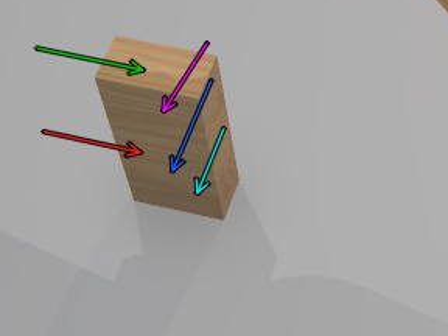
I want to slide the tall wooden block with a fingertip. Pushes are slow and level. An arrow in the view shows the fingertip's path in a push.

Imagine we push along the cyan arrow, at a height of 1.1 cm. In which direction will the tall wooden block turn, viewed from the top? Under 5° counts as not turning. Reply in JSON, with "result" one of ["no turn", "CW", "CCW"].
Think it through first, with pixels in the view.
The push goes from (223, 128) to (197, 192).
In the view, it goes mostly down.
The center of mass is at (172, 132). Projected to the push's height, it's at (184, 179).
The push's line passes right of the center of mass.
Pushing down, right of the center of mass, turns it clockwise.
Answer: {"result": "CW"}
